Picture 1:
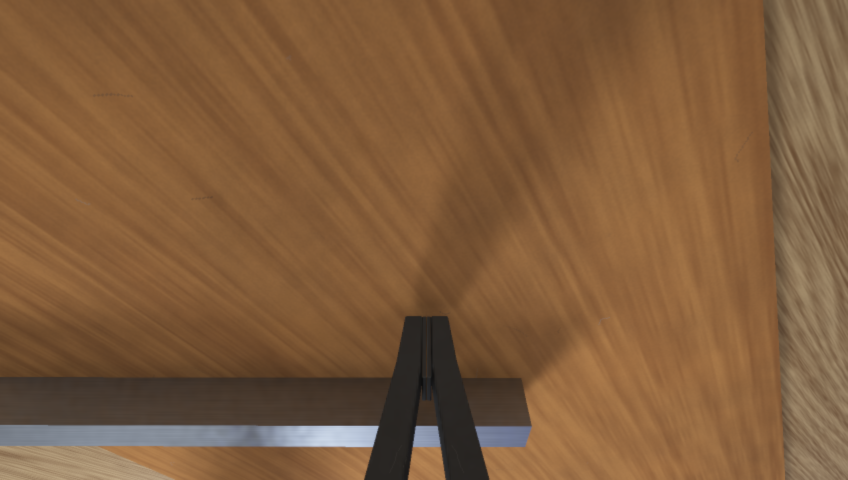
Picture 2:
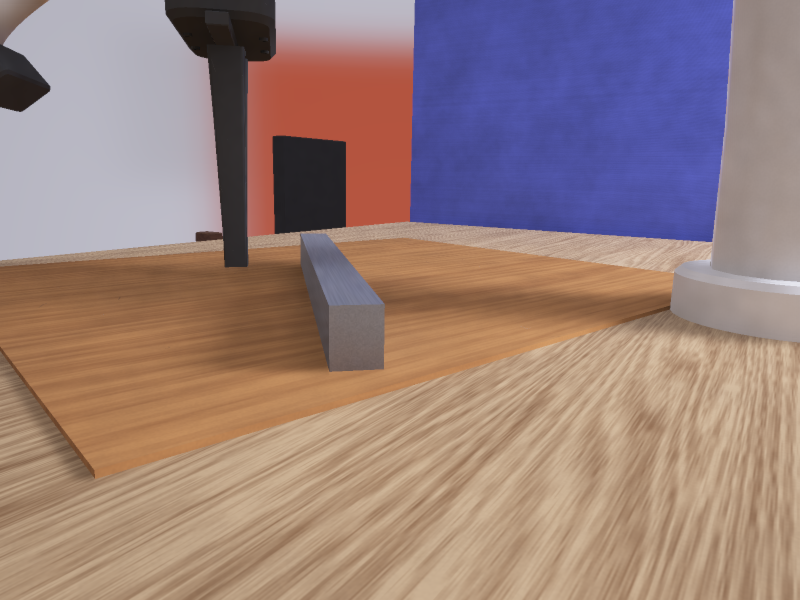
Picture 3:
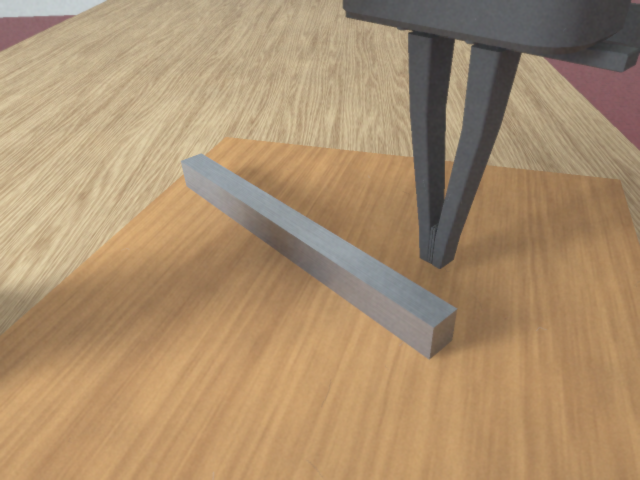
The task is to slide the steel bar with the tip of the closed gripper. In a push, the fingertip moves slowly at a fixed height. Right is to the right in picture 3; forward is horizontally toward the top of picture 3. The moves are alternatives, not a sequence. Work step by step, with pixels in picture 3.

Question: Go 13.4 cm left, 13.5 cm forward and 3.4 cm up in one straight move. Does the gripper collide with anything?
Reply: Path of the gripper's tip: [436, 258] to [227, 118]
Height above the table: 0.6 cm to 4.0 cm
Nothing is in the way.
Answer: No

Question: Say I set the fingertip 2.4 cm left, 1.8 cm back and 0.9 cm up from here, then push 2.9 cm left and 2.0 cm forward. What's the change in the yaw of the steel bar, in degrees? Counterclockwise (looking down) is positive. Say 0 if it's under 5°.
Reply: Center of mass: [288, 232]
Path: [399, 268] to [343, 247]
The line of the push goes through the center of mass.
That leaves almost no lever to turn it.
Answer: 0
